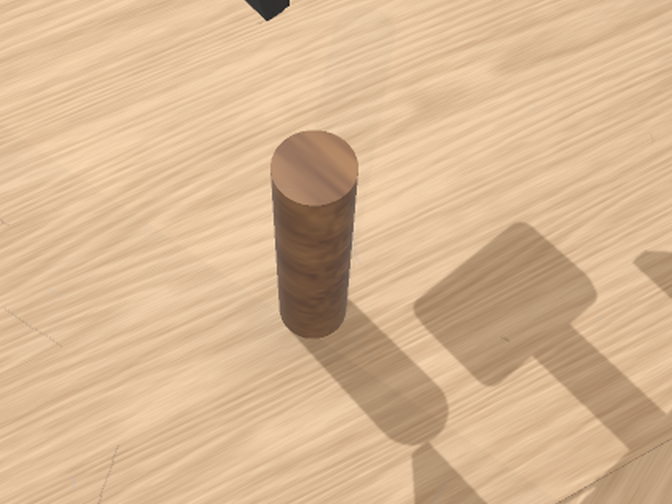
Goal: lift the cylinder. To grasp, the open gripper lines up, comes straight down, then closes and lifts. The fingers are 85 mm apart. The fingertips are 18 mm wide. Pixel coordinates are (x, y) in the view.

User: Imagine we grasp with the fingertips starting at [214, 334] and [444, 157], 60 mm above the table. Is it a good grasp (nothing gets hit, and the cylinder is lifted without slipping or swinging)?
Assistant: Yes.
